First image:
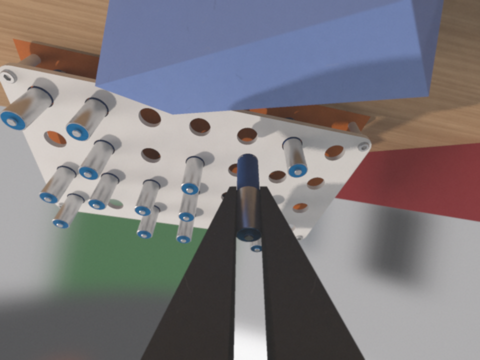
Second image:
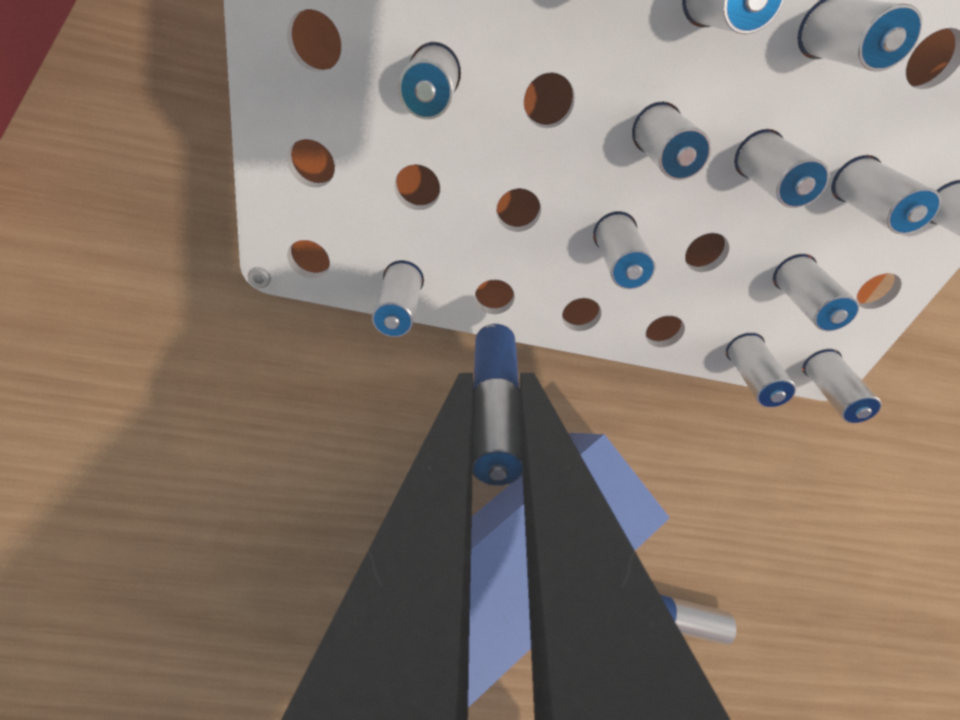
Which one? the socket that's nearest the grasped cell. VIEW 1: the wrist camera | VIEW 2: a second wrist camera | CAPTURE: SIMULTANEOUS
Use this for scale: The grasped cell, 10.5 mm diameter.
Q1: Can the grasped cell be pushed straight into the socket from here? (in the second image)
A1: Yes. It's lined up and straight, so guide it straight in.

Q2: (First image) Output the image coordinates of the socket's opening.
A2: (247, 136)

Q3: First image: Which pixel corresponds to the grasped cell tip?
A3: (247, 160)

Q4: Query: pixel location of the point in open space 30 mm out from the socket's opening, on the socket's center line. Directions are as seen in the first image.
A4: (247, 173)

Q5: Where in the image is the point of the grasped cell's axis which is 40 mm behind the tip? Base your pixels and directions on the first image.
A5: (248, 226)

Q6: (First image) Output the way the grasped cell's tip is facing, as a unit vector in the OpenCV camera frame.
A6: [0.01, -0.71, 0.71]

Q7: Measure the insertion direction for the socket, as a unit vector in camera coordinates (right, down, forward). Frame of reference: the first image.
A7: [0.01, -0.71, 0.71]

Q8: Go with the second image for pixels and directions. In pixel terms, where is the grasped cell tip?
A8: (495, 339)

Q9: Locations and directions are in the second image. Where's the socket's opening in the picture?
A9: (494, 297)

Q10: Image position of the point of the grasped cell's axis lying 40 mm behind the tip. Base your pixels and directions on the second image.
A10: (497, 454)

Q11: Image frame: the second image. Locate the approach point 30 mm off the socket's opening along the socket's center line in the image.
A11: (495, 358)

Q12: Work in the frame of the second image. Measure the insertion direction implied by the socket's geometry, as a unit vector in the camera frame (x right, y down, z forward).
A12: [0.01, -0.60, 0.80]

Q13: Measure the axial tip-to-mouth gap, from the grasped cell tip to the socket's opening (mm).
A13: 21 mm

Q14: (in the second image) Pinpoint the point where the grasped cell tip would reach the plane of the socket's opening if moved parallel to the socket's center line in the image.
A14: (494, 297)

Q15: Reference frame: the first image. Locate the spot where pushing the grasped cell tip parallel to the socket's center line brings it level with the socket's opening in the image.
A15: (247, 136)
